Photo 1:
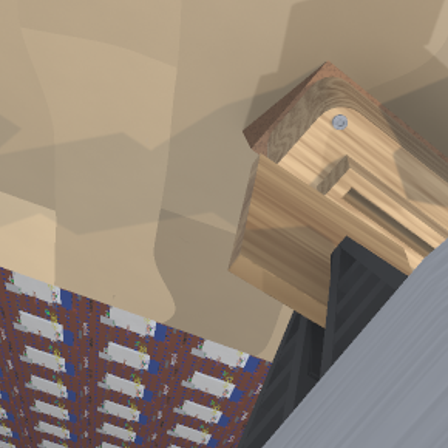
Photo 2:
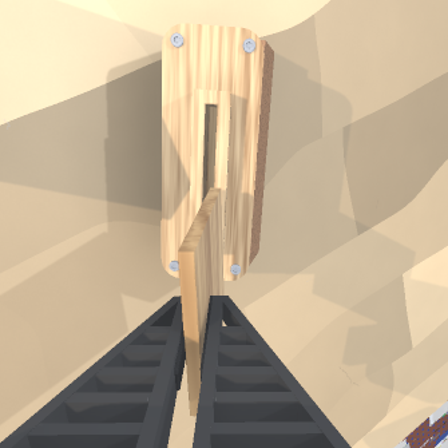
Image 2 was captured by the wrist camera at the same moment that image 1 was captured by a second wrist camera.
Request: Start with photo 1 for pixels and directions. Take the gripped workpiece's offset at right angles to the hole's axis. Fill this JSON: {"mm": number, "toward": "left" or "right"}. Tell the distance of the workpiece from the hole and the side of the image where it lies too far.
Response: {"mm": 19.0, "toward": "left"}
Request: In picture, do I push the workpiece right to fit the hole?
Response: Yes
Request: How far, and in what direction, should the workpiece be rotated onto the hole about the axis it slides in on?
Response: 4 degrees clockwise
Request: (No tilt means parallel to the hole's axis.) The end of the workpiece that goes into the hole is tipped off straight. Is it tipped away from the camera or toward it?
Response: away
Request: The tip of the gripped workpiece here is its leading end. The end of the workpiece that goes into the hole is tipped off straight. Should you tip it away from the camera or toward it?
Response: toward
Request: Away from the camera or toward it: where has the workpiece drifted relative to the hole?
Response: Toward it
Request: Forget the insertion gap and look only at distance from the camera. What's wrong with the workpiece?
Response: Too close to the camera.
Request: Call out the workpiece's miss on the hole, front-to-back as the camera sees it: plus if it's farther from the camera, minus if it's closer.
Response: -20.0 mm
